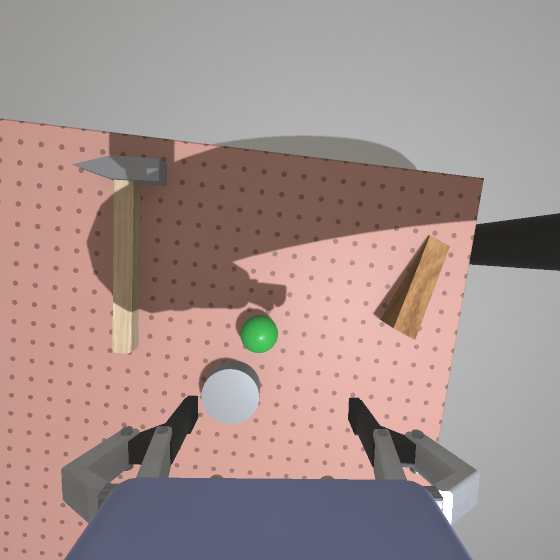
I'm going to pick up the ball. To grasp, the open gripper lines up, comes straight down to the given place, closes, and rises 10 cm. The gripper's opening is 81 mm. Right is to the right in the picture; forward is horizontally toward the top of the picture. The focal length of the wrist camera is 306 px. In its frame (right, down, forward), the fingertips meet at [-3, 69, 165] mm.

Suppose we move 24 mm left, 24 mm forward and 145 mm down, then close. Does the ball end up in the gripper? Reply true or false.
false
